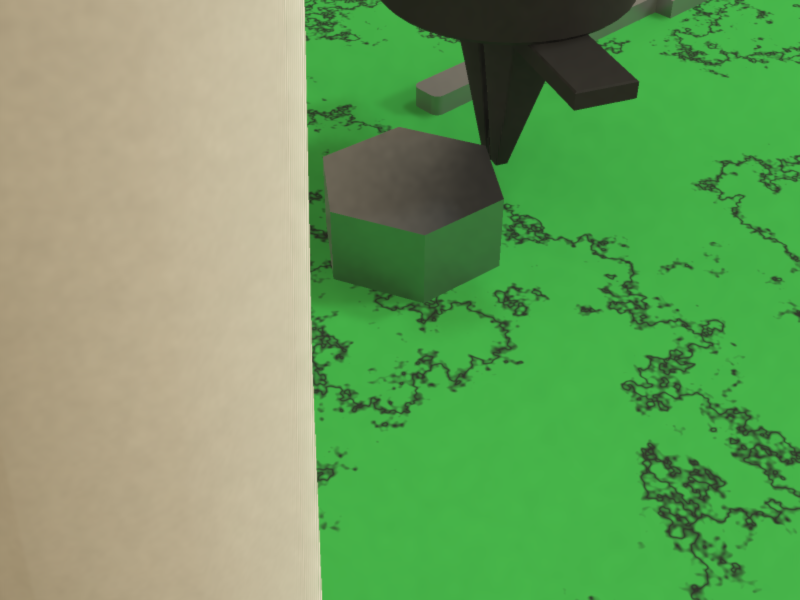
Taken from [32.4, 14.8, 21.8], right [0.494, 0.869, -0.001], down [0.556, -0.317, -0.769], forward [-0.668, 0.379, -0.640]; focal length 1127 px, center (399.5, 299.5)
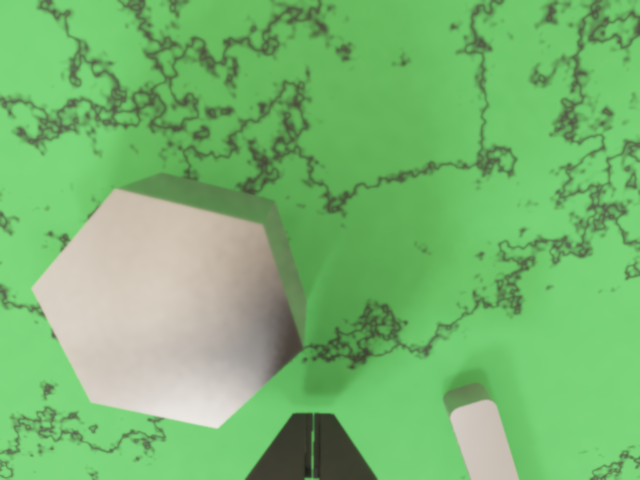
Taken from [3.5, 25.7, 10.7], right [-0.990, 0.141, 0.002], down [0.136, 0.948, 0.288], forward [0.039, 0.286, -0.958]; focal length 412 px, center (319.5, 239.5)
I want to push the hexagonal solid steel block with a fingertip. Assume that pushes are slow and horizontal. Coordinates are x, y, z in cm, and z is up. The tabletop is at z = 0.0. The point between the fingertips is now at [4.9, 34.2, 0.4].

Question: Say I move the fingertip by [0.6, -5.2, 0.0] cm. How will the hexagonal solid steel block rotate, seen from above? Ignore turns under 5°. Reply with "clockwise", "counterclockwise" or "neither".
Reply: counterclockwise

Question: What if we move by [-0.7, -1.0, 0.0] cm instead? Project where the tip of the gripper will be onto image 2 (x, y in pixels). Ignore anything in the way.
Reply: [332, 386]

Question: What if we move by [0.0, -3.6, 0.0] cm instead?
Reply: [294, 309]

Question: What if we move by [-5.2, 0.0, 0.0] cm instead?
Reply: [487, 396]

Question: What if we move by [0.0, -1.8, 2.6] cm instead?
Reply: [300, 432]
